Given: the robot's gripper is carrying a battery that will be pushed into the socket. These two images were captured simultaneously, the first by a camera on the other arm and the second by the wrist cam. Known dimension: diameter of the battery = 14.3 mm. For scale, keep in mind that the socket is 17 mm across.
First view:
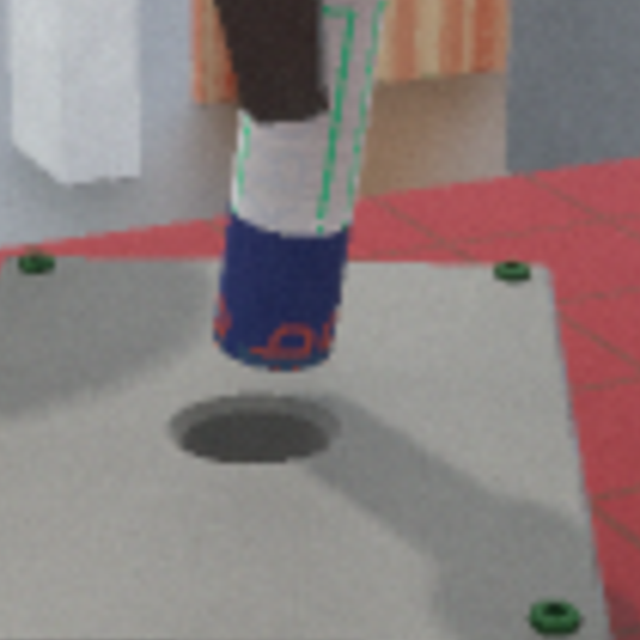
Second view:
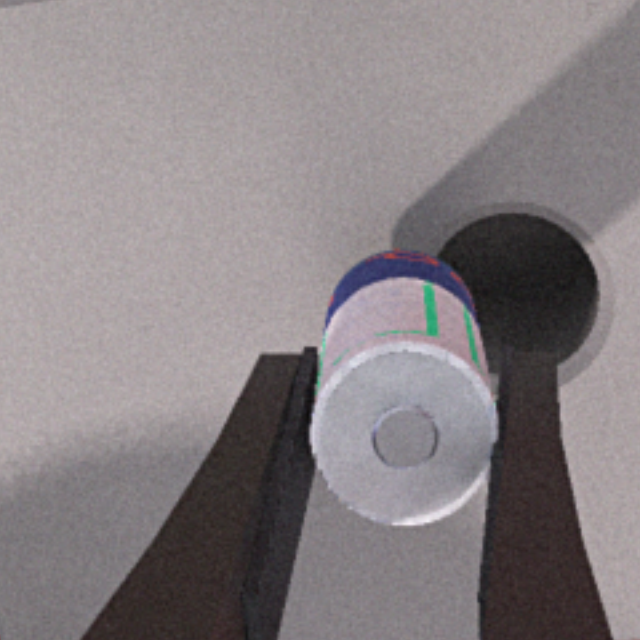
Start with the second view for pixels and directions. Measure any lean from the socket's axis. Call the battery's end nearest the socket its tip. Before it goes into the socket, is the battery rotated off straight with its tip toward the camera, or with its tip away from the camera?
It's rotated with its tip away from the camera.

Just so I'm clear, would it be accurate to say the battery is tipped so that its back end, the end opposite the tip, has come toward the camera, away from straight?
Yes

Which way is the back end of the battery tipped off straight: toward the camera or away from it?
The back end is tipped toward the camera.

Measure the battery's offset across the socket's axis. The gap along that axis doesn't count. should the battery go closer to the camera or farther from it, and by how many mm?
closer to the camera, 2 mm

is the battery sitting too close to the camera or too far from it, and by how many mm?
too far from the camera, 2 mm

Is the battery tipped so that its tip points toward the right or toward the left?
Its tip points toward the left.

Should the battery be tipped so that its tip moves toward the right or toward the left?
Its tip should move toward the right.

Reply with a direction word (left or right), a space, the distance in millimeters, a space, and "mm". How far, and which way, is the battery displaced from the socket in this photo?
left 10 mm
